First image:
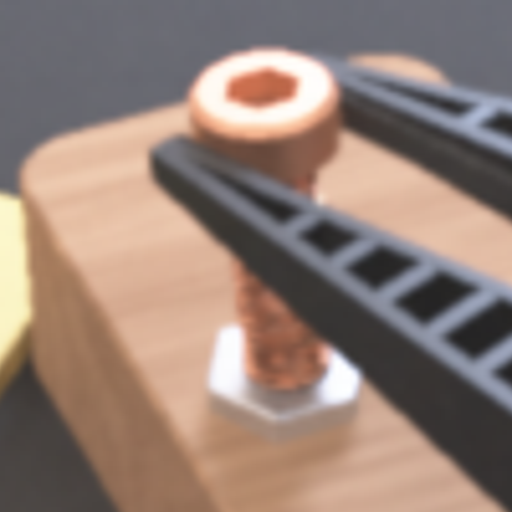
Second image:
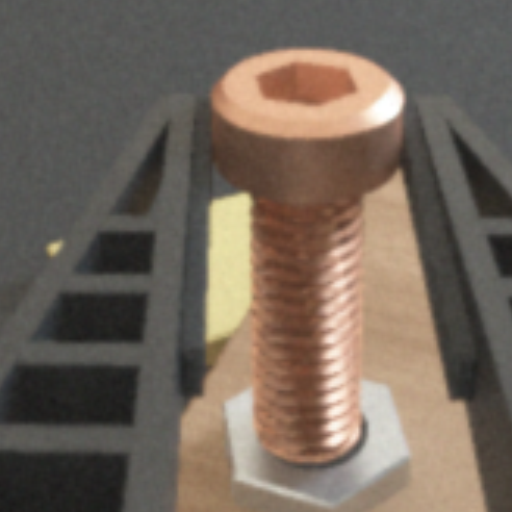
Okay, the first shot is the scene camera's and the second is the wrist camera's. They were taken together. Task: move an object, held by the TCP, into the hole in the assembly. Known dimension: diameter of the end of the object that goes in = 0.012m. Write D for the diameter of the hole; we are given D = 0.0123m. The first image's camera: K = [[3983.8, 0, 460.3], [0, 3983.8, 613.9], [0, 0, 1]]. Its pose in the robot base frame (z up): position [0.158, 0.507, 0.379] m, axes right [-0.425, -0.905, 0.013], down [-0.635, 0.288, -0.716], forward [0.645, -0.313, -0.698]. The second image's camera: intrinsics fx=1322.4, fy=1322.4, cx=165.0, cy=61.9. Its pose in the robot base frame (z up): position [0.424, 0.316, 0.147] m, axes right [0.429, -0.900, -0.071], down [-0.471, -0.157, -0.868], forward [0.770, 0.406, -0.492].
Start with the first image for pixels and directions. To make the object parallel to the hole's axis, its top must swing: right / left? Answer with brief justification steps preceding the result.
Bottom at [286, 364]
30 mm back along its center line: [269, 171]
If it were straight, that would be at [282, 182]
The difference has a component of 12.5 px left
At about 7.96 px/mm, that's 12.5 / 7.96 = 1.6 mm
Its top leans asin(1.6 / 30) = 3° that way, so its bottom points right
=> right

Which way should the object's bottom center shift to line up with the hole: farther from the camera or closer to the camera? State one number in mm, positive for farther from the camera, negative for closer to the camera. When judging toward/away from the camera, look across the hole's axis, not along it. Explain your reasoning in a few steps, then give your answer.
The first image: bottom at [286, 364], hole at [286, 362]
The second image: bottom at [306, 429], hole at [313, 428]
Let g be the gap along the axis, d the offset away from the first image's camera, and s the offset to the right in the first image
s ≈ 0.0 mm
In the first image it looks -0.2 mm out along the axis: 0.76 g + 0.65 d = -0.2
In the second image it looks -0.8 mm across the axis (right is positive): 0.69 d + 0.73 s = -0.8
Solving: g = 0.7 mm, d = -1.2 mm
=> 1.2

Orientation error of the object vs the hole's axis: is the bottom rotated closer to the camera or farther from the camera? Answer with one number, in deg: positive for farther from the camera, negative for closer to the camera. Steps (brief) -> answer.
If it were straight, the object would be seen about 49° from end-on
It's seen about 54° from end-on
Its top leans 54 - 49 = 5° farther from the camera, so its bottom points closer to the camera
=> -5
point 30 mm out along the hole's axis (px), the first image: [282, 181]
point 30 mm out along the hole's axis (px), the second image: [308, 209]
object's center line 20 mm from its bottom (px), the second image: [306, 276]
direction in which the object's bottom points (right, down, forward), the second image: [0.04, 0.91, 0.41]
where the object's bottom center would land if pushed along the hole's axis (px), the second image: [306, 433]
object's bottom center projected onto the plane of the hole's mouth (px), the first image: [286, 368]
